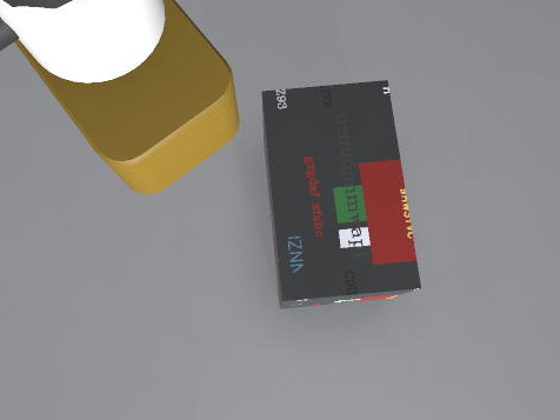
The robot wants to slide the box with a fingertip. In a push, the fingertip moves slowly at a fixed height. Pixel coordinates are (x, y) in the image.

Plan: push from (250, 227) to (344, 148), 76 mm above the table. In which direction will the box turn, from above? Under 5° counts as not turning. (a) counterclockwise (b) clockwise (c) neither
b
